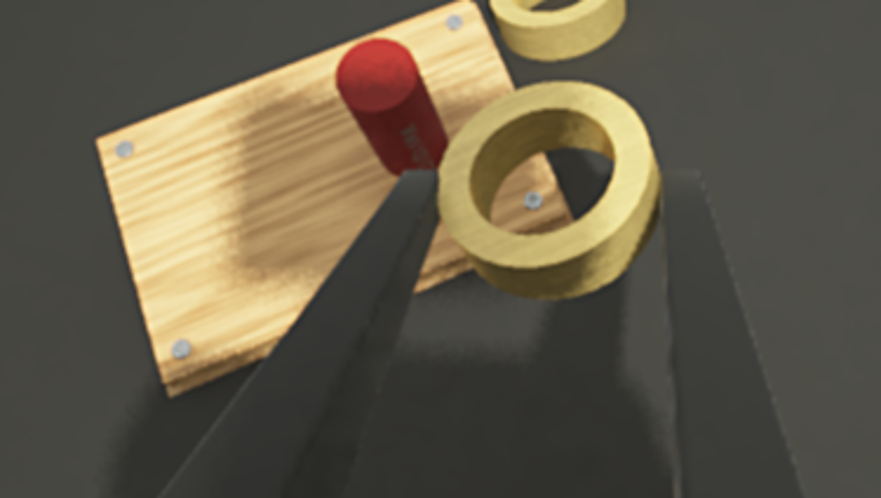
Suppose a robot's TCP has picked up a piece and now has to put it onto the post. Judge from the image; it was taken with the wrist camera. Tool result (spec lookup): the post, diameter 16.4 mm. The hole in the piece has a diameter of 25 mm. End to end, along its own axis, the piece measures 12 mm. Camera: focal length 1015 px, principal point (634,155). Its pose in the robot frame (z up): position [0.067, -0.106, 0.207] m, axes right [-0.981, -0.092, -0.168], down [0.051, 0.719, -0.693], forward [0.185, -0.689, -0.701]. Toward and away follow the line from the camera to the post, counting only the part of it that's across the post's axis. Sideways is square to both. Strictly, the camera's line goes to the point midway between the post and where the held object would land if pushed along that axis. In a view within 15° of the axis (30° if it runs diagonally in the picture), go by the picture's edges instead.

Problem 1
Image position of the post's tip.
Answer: (376,73)

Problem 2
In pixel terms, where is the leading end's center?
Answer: (560,206)

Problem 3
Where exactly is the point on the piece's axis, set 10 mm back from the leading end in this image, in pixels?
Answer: (544,175)

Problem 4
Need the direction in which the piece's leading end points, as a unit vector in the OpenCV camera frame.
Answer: [0.19, 0.56, 0.81]

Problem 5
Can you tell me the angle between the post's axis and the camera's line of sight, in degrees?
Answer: 30

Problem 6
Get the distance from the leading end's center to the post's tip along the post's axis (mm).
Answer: 13.5

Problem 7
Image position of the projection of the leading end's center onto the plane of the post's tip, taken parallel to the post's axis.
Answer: (565,231)

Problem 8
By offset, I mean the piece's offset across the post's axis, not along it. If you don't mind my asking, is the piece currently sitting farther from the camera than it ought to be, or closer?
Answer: closer

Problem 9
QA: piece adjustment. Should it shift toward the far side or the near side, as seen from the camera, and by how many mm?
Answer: Far side, 44.8 mm

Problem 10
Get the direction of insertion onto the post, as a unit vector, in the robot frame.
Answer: [0.19, -0.36, -0.91]

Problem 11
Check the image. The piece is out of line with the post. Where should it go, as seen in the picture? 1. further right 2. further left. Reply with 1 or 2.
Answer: 2

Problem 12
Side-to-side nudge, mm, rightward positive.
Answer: -22.5 mm

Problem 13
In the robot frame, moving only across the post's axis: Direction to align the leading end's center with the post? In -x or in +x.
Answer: +x

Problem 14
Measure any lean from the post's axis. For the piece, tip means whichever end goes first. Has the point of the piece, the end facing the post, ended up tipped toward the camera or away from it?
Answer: Toward the camera

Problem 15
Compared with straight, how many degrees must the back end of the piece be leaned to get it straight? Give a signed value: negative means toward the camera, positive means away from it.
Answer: -16°

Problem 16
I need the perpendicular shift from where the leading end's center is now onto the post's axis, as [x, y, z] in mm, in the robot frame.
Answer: [38.2, -26.7, 18.6]

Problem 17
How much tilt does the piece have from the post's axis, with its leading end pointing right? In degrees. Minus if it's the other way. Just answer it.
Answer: 6

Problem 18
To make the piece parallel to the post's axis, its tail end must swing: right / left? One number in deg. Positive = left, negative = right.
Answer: -6
